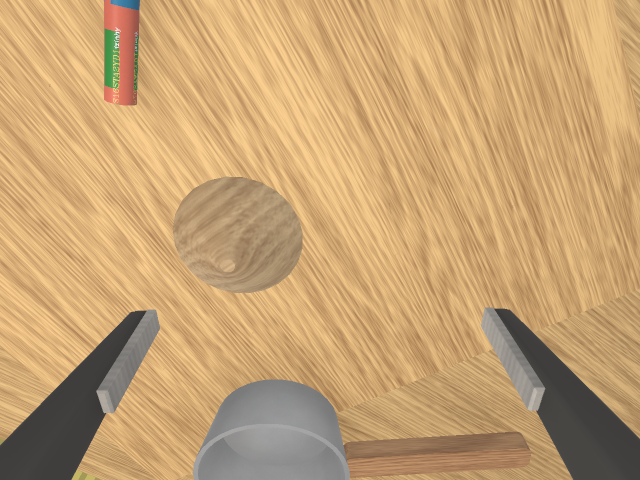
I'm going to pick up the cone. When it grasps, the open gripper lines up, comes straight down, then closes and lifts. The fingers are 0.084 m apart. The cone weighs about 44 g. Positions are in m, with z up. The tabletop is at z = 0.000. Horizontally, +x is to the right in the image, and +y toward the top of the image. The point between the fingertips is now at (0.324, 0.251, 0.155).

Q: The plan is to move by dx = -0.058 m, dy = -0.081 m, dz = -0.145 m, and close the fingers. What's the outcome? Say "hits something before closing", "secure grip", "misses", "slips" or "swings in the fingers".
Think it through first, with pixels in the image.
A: Open fingertips: (169, 283) and (295, 282)
Their height above the table: 0.010 m
Way in: clear.
The fingers overlap it by 0.007 m from their tips.
They meet a corner or a slope.
That's too steep for friction to hold.
Answer: slips
